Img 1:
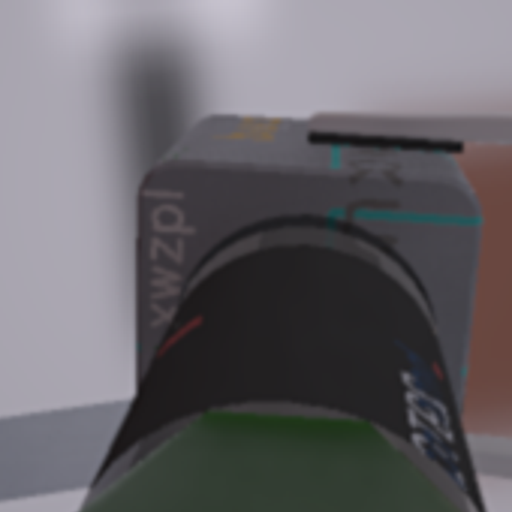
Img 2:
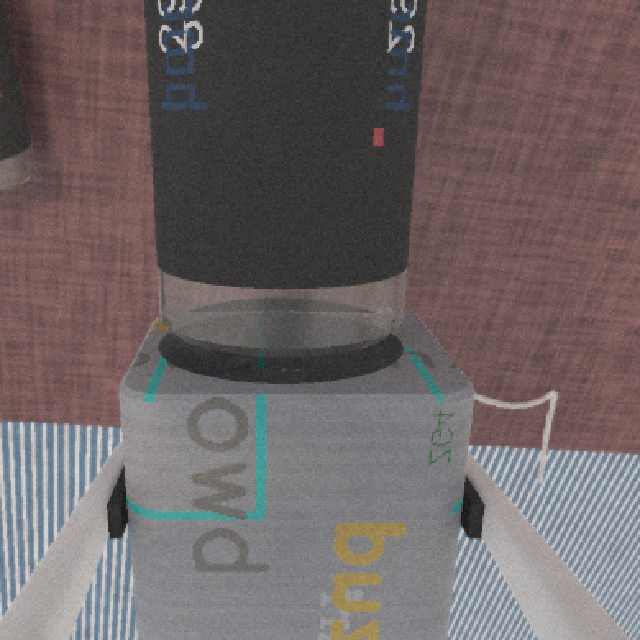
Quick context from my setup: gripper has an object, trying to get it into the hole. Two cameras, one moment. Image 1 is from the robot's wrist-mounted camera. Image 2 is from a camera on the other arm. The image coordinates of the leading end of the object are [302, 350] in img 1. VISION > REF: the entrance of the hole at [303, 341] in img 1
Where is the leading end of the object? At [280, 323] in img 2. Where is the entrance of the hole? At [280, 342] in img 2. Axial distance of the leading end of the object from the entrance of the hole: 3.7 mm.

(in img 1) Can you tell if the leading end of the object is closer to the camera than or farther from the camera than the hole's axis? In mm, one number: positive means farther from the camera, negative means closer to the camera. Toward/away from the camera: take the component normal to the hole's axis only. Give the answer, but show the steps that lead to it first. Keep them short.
Img 1: leading end at [302, 350], hole at [303, 341]
Img 2: leading end at [280, 323], hole at [280, 342]
Let g be the gap along the axis, d the offset away from img 1's camera, and s the offset to the right in img 1
s ≈ 0.1 mm
In img 1 it looks 1.5 mm out along the axis: 0.4 g + 0.91 d = 1.5
In img 2 it looks 3.6 mm out along the axis: 0.96 g + 0.01 d - 0.29 s = 3.6
Solving: g = 3.8 mm, d = 0.0 mm
Final answer: 0.0
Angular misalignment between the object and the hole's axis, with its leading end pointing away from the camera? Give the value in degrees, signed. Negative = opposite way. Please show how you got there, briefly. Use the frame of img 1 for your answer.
If it were straight, the object would be seen about 24° from end-on
It's seen about 24° from end-on
Its tail end leans 24 - 24 = 0°
Final answer: 0
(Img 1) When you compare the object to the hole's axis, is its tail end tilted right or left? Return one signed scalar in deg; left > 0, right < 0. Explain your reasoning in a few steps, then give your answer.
Leading end at [302, 350]
20 mm back along its center line: [297, 408]
If it were straight, that would be at [296, 408]
The difference has a component of 0.9 px right
At about 6.94 px/mm, that's 0.9 / 6.94 = 0.1 mm
Its tail end leans asin(0.1 / 20) = 0° that way
Final answer: 0
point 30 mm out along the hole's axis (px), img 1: [293, 430]
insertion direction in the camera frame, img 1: [0.09, -0.23, 0.97]
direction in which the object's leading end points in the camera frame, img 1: [0.08, -0.23, 0.97]
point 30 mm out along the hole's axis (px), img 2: [282, 174]
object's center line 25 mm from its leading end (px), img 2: [282, 182]
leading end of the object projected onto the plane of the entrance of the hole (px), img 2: [280, 342]
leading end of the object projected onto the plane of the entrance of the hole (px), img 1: [303, 341]
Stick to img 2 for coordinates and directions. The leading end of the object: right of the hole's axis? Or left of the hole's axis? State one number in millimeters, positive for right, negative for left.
0.0
